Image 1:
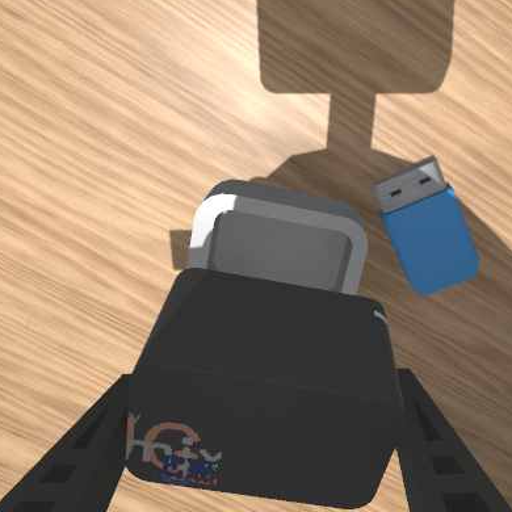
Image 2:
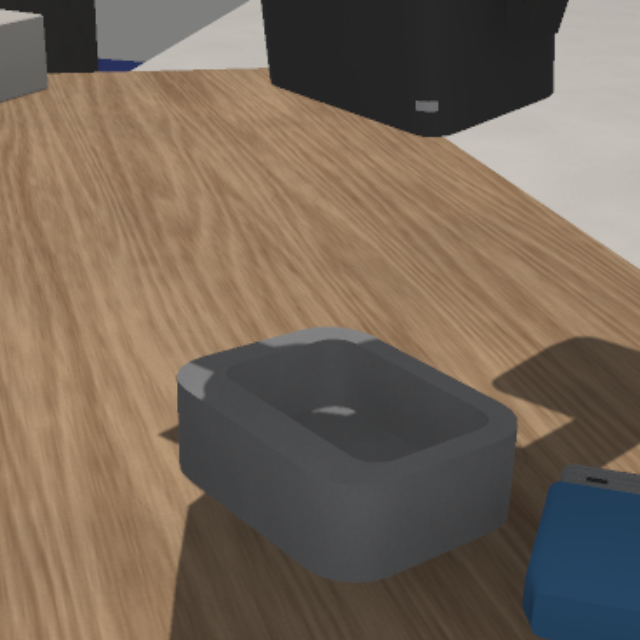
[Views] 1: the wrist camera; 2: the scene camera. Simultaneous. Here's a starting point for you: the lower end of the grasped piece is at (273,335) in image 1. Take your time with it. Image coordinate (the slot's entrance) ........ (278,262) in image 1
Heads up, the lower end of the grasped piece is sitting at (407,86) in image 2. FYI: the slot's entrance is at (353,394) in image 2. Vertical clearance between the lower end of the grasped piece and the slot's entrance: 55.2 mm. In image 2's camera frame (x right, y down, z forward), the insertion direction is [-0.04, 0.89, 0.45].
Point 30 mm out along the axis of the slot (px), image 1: (271,308)
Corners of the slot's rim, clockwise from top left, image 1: (216,207), (355,234), (335,314), (202,289)
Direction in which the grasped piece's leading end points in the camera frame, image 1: [0.01, -0.43, 0.90]
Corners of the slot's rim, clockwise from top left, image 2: (215,369), (340,334), (501,421), (370,468)
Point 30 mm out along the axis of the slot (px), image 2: (360,238)
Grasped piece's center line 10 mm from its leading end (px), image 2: (403,25)
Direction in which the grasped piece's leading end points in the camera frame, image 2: [0.08, 0.83, 0.55]
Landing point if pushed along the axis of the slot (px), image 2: (389,385)
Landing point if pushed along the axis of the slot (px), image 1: (285,241)

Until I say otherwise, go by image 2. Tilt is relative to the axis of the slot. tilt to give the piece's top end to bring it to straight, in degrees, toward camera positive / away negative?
-7°

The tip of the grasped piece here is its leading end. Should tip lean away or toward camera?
toward

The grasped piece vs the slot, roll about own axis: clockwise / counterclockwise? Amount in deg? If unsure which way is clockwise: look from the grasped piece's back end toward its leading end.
0°

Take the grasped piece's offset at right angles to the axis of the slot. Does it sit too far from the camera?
Yes.

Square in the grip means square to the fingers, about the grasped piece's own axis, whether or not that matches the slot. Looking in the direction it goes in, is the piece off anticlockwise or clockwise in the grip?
clockwise

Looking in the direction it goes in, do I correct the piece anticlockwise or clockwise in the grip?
anticlockwise

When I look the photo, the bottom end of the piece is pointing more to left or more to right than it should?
right

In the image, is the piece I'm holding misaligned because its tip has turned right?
Yes
